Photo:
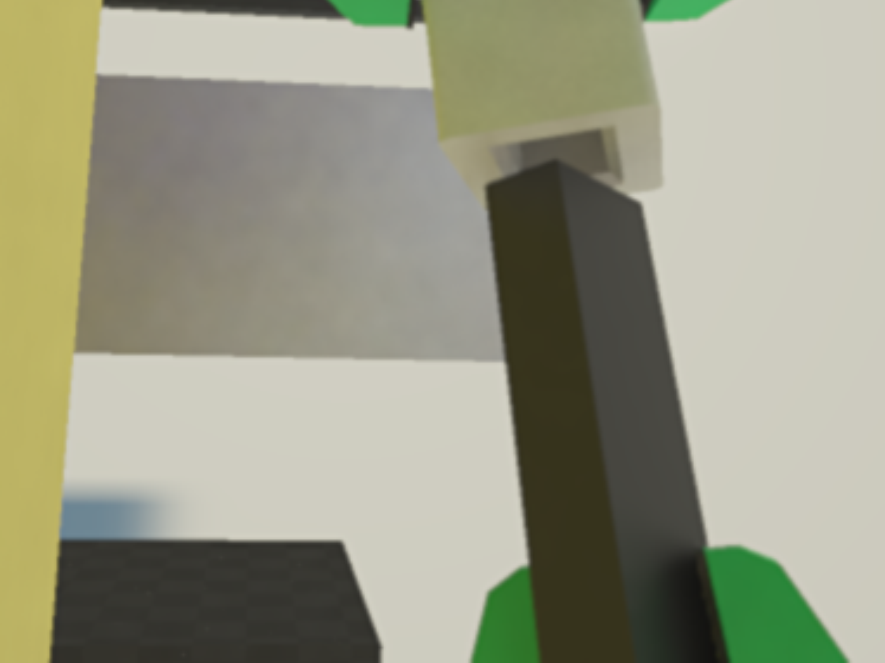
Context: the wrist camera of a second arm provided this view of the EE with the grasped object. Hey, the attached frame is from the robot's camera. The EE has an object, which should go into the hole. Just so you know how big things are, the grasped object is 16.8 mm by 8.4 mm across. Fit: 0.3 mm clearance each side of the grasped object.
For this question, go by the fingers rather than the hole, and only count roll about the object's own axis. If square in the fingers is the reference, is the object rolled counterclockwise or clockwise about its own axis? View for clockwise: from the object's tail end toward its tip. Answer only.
counterclockwise
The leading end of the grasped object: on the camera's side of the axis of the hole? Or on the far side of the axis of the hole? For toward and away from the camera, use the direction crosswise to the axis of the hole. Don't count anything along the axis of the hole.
far side
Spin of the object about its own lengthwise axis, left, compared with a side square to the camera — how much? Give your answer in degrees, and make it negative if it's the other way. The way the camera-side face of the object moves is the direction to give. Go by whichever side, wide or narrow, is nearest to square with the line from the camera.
28
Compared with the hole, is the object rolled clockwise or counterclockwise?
counterclockwise
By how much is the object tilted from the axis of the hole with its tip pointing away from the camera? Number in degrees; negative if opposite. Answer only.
5
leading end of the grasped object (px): [565, 190]
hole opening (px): [561, 167]
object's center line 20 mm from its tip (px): [596, 392]
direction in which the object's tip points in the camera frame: [-0.04, -0.89, 0.46]
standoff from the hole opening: 1.7 mm
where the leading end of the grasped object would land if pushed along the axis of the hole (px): [562, 174]
